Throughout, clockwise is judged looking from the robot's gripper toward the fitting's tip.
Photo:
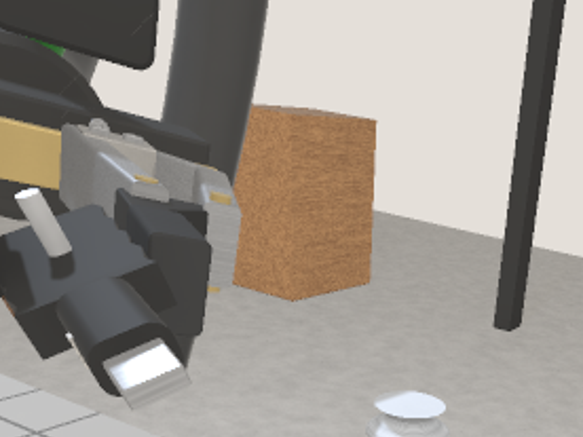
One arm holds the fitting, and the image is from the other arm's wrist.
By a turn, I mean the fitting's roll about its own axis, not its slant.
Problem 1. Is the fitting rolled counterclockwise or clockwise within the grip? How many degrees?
clockwise, 30°
